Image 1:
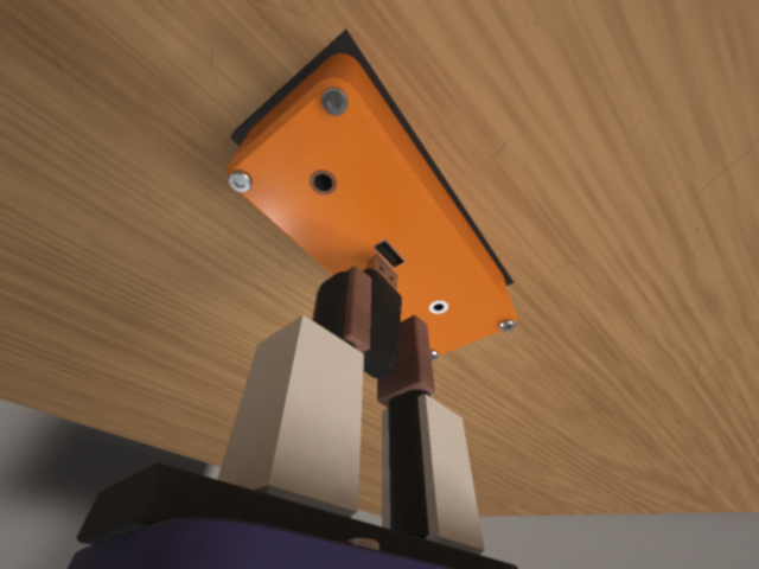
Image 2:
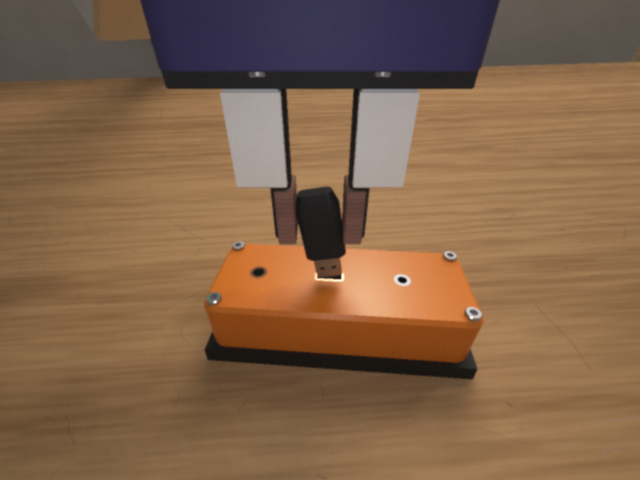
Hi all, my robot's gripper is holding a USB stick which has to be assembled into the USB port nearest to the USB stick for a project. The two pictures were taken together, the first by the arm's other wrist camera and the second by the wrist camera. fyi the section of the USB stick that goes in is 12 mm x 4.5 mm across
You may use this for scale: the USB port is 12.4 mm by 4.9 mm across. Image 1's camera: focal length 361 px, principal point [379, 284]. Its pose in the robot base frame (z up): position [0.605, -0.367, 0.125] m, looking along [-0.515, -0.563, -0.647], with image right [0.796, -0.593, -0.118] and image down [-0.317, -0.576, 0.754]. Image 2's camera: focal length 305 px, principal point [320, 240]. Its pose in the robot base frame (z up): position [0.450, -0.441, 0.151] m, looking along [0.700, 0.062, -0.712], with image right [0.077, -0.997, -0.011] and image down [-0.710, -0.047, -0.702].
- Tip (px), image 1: [383, 267]
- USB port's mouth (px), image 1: [389, 254]
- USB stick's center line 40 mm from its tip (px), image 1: [369, 351]
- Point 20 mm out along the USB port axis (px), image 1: [390, 294]
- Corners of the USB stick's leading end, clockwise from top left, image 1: [367, 259], [377, 252], [398, 275], [389, 281]
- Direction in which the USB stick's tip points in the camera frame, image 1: [0.10, -0.61, 0.79]
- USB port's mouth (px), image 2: [329, 276]
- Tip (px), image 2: [329, 273]
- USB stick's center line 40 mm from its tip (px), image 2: [316, 200]
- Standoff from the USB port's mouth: 4.8 mm
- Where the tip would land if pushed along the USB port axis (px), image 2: [329, 280]
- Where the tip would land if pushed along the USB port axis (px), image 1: [383, 258]
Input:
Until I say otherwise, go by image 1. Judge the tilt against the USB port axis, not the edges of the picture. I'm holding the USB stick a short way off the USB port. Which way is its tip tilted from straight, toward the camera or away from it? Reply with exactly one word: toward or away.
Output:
away
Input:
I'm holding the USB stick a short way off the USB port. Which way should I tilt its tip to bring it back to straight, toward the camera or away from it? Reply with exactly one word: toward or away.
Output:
toward
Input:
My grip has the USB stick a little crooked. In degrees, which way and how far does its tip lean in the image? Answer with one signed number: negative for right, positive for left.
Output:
-5°
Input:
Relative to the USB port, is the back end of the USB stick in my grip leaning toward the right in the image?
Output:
No
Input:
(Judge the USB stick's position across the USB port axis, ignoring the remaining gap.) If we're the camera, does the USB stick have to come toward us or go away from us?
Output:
toward us
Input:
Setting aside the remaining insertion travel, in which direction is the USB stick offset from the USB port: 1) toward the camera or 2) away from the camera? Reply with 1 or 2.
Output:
2
